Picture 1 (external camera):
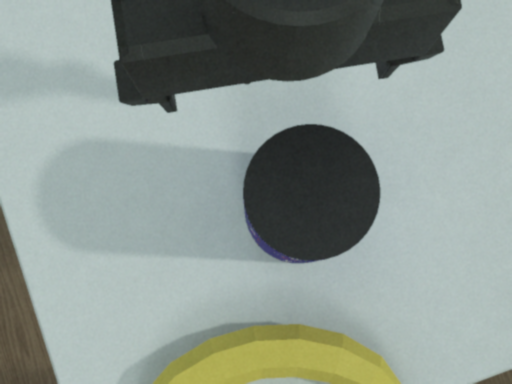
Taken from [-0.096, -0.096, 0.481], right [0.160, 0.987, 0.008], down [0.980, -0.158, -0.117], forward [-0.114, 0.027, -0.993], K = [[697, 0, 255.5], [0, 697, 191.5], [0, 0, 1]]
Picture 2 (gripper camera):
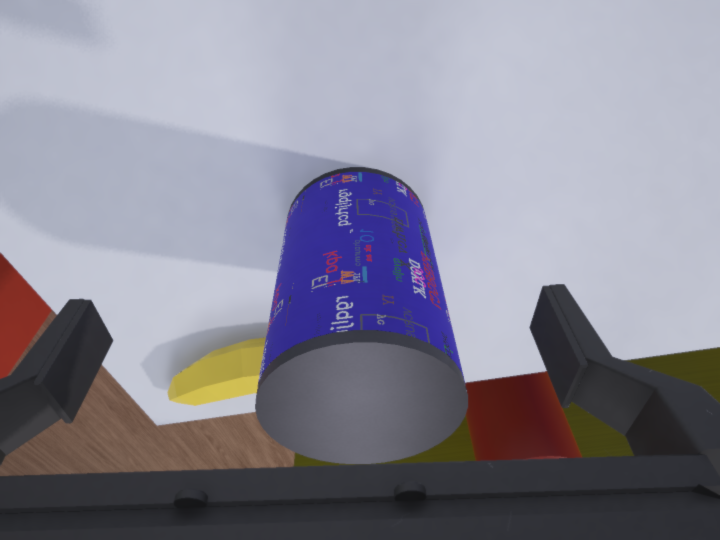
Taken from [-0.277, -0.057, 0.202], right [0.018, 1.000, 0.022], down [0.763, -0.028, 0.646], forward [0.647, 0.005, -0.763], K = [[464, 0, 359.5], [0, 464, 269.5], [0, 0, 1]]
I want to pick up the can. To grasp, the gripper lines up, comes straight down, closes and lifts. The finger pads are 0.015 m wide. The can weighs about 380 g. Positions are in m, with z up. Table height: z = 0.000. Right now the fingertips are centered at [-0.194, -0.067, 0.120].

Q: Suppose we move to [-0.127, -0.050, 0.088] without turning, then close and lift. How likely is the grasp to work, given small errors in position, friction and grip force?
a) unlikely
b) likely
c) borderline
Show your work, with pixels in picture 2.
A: Open fingertips: [241, 377] and [513, 368]
Their height above the table: 0.088 m
Way in: clear.
The fingers overlap it by 0.022 m from their tips.
Width at the pads: 0.073 m
Once gripped, the pads press on it head-on.
Weight: about 380 g
Center of mass: [358, 302], 0.008 m horizontally from the middle of where it's gripped
The pads can hold that.
Answer: b

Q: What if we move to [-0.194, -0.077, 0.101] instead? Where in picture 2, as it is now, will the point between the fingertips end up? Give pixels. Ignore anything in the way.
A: [284, 265]

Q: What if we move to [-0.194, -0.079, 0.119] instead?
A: [269, 312]
